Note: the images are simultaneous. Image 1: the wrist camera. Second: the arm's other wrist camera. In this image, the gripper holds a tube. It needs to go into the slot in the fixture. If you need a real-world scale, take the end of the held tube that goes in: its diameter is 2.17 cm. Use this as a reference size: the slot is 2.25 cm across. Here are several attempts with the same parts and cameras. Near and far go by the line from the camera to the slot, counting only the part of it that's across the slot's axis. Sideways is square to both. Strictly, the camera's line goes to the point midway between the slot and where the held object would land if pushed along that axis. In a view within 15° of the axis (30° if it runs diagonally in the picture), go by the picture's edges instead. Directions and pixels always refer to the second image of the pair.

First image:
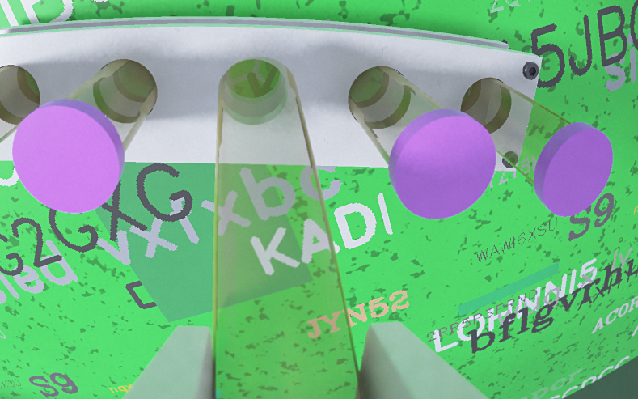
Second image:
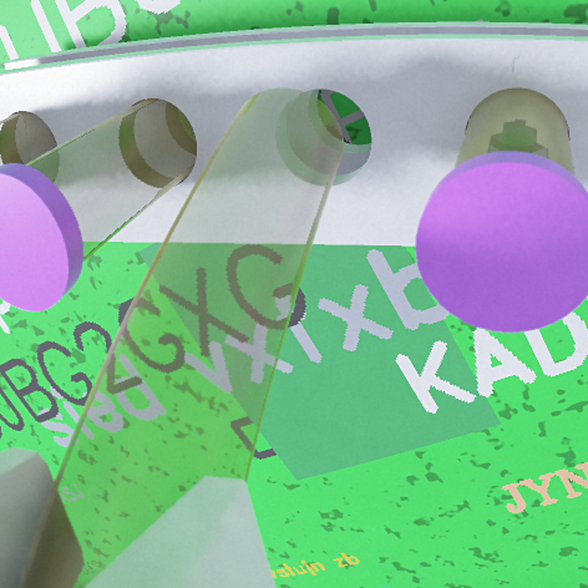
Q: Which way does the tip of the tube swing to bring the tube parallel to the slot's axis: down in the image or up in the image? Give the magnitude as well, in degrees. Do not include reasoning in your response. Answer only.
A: 16° down
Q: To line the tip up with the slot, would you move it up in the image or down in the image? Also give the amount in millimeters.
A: 6.8 mm down
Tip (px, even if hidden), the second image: x=289, y=136

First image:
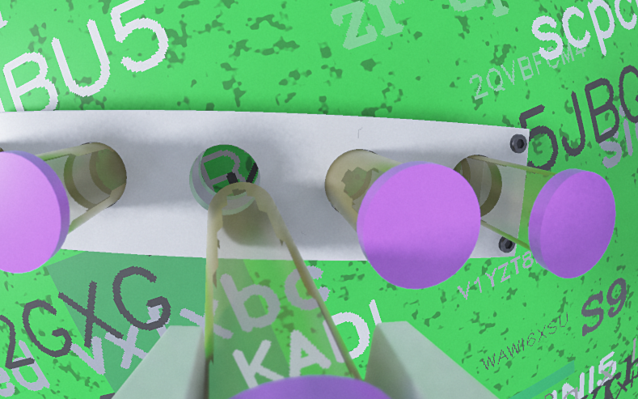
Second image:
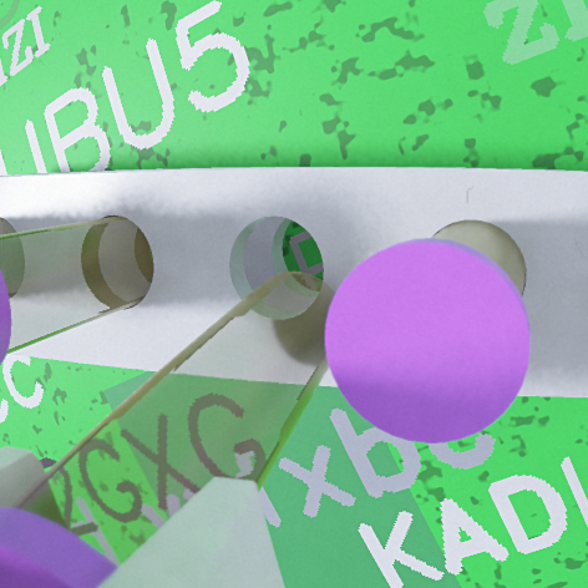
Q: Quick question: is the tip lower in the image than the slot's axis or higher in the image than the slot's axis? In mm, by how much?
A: 12.0 mm lower
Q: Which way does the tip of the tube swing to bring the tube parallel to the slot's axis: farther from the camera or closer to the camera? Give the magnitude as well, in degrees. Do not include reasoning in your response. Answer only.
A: 3° closer
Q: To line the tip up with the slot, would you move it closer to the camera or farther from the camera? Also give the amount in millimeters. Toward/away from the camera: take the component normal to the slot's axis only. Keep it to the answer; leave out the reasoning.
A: 0.3 mm farther
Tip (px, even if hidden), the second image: x=298, y=319

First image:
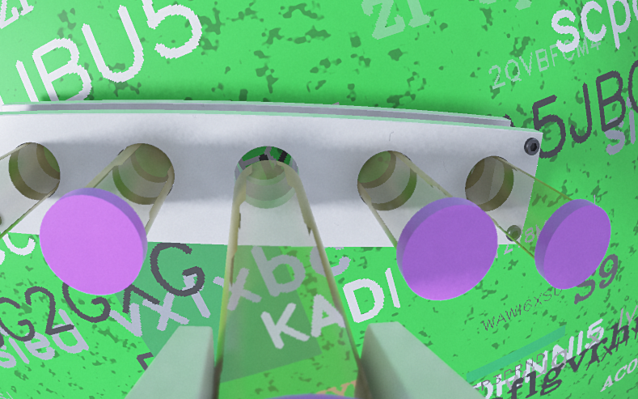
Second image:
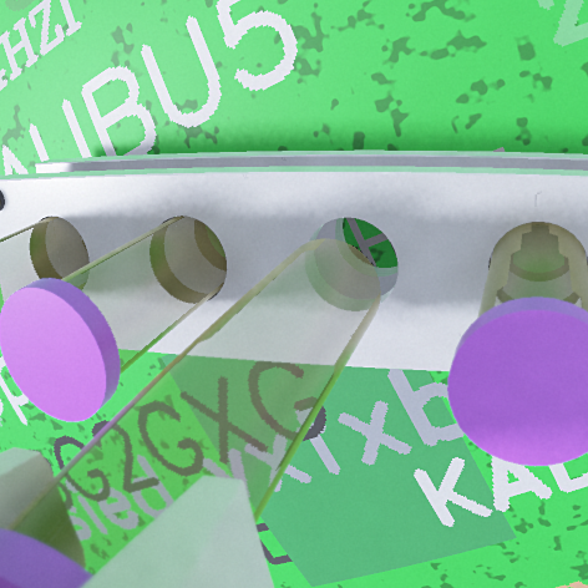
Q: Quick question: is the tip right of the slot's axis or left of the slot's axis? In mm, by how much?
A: 0.0 mm
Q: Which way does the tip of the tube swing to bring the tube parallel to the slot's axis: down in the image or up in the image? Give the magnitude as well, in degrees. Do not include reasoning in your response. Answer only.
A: 0°
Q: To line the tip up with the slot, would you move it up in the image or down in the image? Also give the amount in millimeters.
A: 0.0 mm
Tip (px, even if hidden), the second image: x=331, y=287

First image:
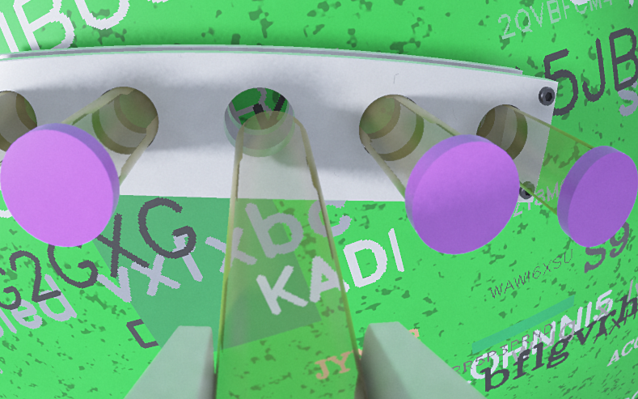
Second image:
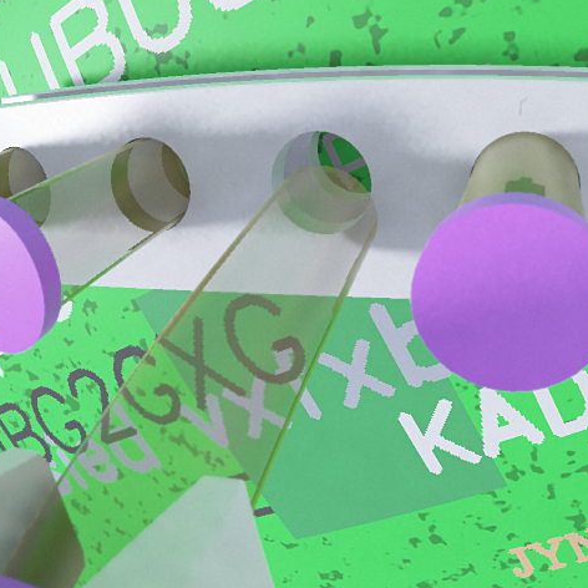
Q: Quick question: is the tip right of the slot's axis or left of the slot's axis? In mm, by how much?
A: 3.6 mm right
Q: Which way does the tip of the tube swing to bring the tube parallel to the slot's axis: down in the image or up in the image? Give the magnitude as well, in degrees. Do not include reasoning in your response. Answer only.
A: 8° down
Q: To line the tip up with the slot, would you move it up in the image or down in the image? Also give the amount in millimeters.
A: 4.1 mm up
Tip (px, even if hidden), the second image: x=326, y=214

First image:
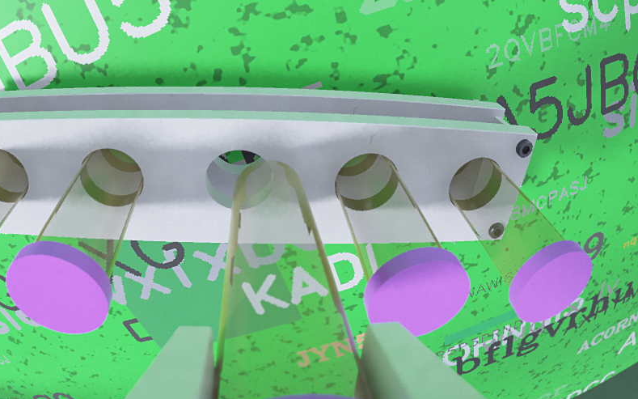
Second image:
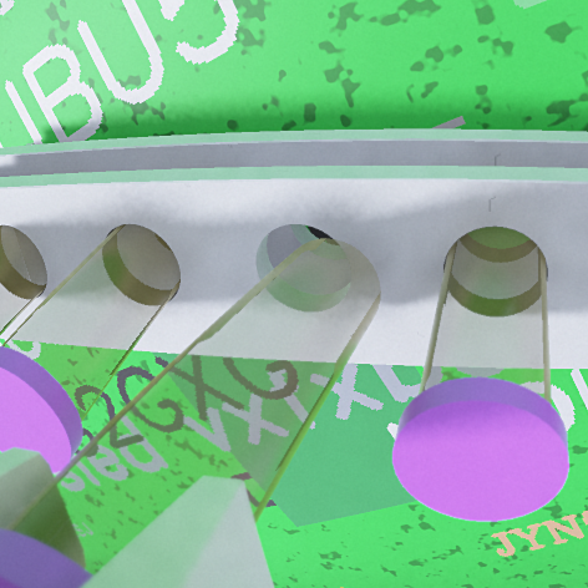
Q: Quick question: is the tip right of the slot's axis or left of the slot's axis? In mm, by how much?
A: 7.3 mm right
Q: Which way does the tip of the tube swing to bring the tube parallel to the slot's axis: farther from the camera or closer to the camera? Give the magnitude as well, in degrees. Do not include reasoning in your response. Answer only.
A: 9° closer
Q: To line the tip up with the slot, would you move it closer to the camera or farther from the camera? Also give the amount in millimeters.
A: 5.4 mm farther
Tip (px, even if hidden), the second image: x=331, y=287

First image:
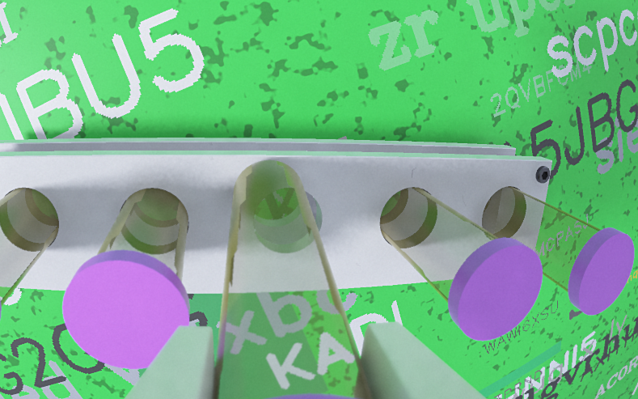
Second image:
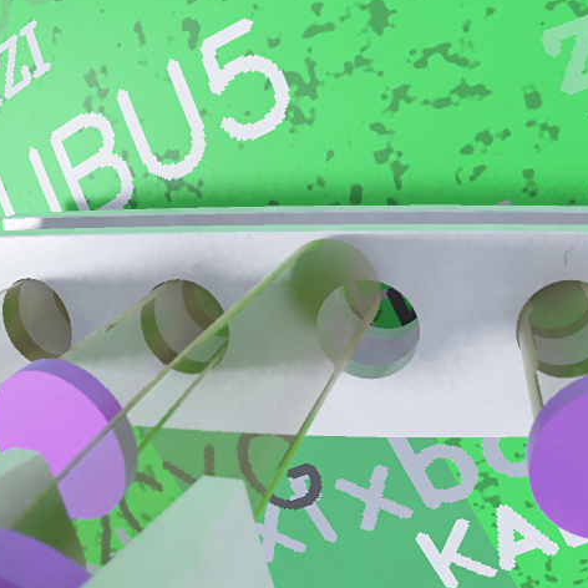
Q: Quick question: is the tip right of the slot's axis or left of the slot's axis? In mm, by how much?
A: 11.1 mm left
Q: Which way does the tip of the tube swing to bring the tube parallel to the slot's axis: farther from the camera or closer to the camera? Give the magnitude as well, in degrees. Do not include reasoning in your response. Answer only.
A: 6° farther
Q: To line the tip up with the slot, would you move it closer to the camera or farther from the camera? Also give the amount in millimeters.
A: 5.0 mm farther
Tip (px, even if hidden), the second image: x=331, y=287
